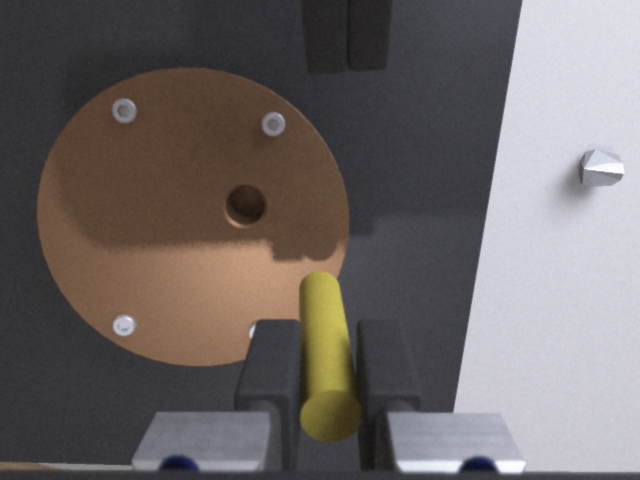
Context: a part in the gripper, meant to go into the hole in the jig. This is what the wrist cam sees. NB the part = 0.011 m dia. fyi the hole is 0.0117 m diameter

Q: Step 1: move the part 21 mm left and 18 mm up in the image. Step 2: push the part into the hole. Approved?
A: Not yet. Swing the part's tail end 4 deg up in the image, pivoting on its tip. Then make that move, and slide it straight in.

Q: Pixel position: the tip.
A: (319, 289)

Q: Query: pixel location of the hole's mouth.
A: (245, 206)

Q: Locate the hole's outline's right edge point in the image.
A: (264, 206)

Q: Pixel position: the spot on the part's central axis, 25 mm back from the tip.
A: (323, 335)

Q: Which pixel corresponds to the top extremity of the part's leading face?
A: (319, 271)

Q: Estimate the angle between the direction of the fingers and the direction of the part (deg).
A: 4

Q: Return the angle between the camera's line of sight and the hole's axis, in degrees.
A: 12

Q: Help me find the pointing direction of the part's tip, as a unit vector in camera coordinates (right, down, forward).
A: [-0.05, -0.32, 0.95]

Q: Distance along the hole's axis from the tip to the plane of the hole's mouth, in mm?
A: Can't tell exactly when looking along the axis: probably 11 to 28 mm. A side view would help.

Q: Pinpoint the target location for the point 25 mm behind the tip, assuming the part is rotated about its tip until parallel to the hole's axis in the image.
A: (326, 328)

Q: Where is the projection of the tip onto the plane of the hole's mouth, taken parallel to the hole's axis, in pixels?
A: (314, 263)
